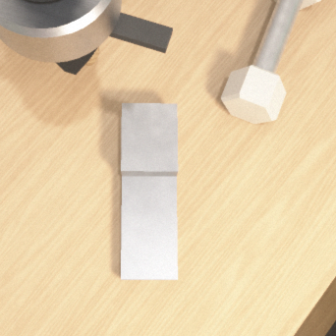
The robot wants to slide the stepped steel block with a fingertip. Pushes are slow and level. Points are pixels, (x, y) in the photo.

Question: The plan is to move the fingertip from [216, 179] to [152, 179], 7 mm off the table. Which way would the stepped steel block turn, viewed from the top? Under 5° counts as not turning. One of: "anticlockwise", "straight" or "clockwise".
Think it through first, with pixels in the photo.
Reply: In the photo, it goes mostly left.
The center of mass is at [149, 177].
The push's line passes through the center of mass.
Pushing left, through the center of mass, slides it with almost no turn.
Answer: straight
